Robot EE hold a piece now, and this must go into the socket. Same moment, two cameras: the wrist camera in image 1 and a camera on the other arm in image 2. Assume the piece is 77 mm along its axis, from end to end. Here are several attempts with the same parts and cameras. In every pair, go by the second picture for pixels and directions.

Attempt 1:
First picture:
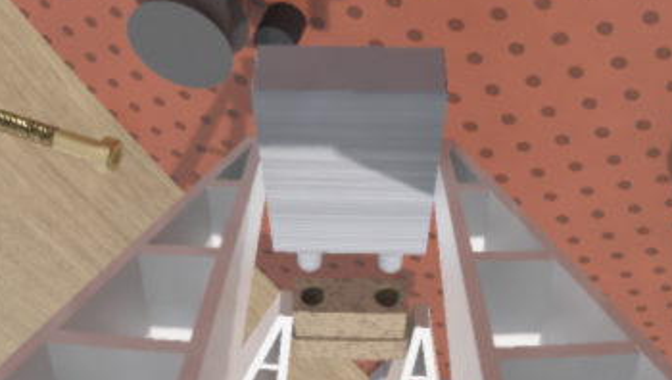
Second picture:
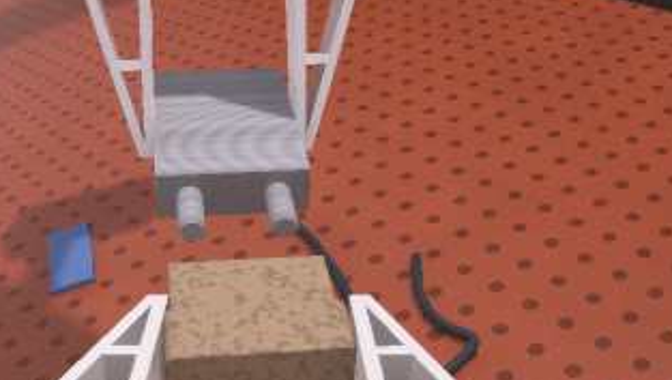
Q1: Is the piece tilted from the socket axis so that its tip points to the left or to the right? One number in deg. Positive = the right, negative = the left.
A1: 0

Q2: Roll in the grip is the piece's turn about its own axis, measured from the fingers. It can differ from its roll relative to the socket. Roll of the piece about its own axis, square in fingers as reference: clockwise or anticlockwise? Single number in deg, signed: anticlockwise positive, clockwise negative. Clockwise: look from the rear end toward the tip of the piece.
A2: 0

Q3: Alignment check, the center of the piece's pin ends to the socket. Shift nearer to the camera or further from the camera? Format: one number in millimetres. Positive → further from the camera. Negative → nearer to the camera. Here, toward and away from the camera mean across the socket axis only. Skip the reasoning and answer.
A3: 0.0
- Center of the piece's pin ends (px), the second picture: (238, 230)
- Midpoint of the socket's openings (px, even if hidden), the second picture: (246, 280)

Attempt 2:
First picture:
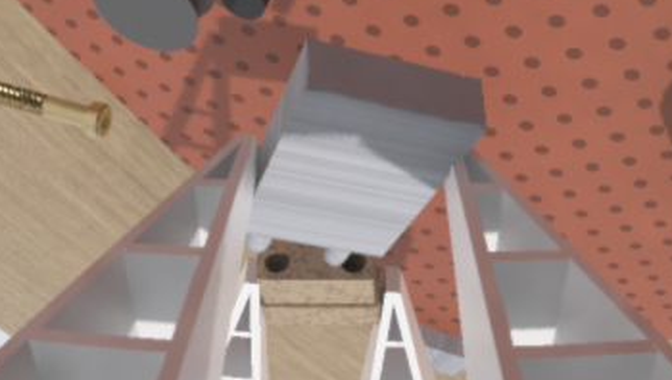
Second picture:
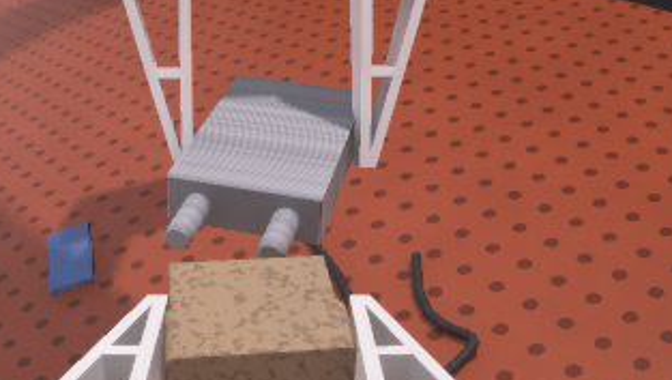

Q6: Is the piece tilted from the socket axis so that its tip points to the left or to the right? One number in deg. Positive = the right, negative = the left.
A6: -22

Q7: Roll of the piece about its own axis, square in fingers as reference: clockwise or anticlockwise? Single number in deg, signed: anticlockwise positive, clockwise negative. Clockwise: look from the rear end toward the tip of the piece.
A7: 0

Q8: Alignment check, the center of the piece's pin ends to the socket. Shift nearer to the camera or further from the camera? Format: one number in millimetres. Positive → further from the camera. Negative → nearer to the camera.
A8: 2.0
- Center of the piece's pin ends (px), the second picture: (222, 247)
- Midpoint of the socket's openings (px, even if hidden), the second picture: (246, 280)

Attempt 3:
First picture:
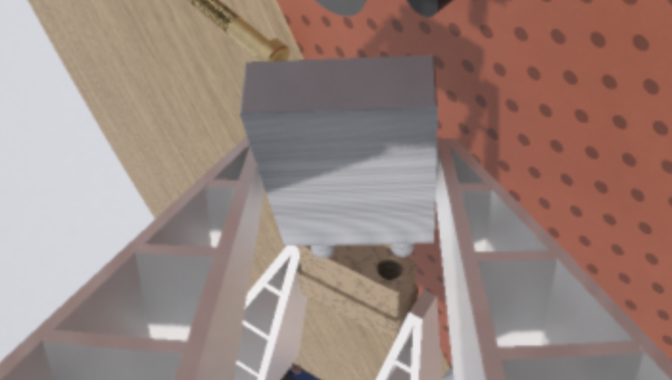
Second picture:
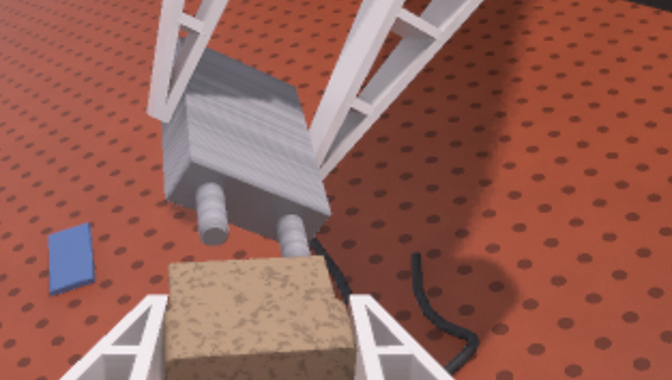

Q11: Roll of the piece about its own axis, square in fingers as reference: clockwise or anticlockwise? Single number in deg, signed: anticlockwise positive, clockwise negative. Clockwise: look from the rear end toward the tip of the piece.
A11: 0

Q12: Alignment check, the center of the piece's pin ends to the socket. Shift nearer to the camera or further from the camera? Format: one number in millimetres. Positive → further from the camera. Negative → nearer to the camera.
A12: 1.2
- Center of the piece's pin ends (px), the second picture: (257, 252)
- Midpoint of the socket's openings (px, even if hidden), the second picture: (246, 280)
